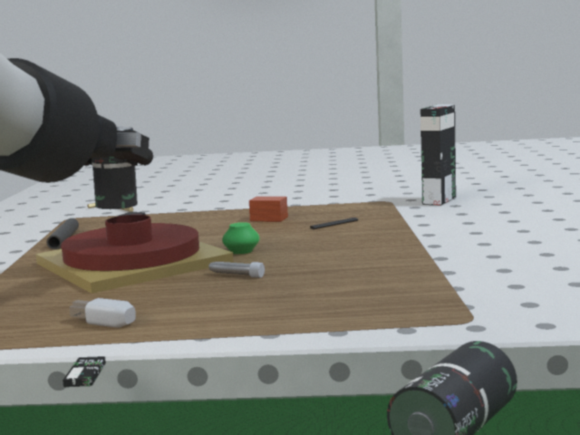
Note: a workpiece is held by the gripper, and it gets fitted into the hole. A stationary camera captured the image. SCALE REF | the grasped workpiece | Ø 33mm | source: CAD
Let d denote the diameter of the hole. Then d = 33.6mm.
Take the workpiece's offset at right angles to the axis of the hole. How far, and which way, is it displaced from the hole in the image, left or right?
7.9 mm left

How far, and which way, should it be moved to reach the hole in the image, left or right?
7.9 mm right

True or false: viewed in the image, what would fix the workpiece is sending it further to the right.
True
